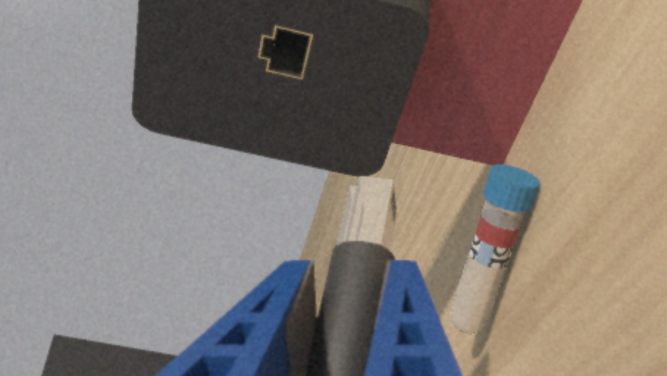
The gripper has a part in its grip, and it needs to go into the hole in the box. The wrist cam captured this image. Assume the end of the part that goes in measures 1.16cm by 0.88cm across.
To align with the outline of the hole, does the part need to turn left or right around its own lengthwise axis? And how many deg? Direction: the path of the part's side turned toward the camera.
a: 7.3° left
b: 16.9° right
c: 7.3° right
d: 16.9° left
b
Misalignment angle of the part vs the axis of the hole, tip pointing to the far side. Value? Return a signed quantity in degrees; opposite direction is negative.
-7.8
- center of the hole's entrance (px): (289, 53)
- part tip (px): (378, 194)
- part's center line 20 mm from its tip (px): (360, 282)
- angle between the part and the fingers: 36.4°
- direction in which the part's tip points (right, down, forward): [0.12, -0.82, 0.56]
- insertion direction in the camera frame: [0.02, -0.75, 0.66]
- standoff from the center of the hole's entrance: 37 mm
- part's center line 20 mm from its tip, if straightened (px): (370, 276)
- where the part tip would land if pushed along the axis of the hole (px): (391, 68)
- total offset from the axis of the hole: 22 mm
